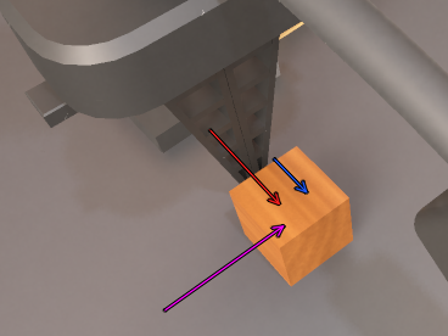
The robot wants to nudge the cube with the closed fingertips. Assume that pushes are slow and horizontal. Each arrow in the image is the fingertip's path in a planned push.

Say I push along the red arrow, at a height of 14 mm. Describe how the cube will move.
It slides along with almost no turn.
